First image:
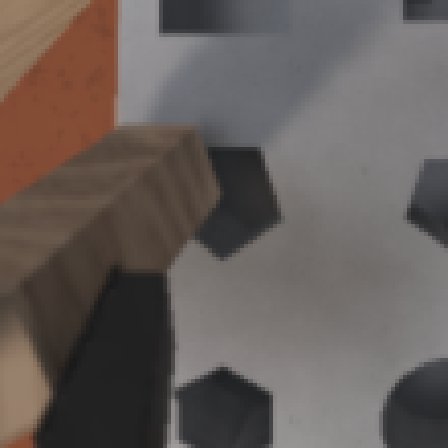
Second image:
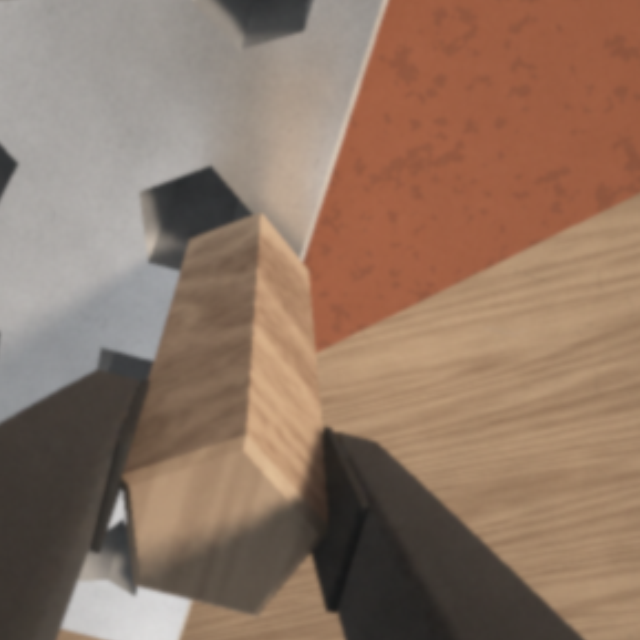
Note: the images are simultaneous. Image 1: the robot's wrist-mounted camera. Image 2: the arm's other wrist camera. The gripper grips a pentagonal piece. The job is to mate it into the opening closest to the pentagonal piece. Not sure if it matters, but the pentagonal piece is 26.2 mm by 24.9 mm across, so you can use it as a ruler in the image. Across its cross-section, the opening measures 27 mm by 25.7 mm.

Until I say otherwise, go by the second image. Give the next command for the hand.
Tilt the pentagonal piece's back end 8° away from the camera, pivoting on its leading end. Shift the pentagonal piece 12.4 mm left and 6.1 mm towards the camera. Then push it straight in.
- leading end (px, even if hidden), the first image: [163, 173]
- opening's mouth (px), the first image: [222, 198]
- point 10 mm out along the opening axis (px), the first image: [214, 204]
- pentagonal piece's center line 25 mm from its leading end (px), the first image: [132, 202]
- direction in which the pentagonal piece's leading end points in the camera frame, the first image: [0.07, -0.07, 0.99]
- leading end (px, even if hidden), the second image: [244, 271]
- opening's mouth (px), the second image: [195, 226]
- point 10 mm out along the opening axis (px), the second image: [190, 245]
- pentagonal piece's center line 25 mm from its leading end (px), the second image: [240, 311]
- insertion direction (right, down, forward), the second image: [0.12, -0.55, 0.83]
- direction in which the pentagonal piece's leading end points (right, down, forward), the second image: [0.08, -0.43, 0.90]
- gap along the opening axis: 3.8 mm
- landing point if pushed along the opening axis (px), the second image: [245, 263]
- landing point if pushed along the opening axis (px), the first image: [167, 171]
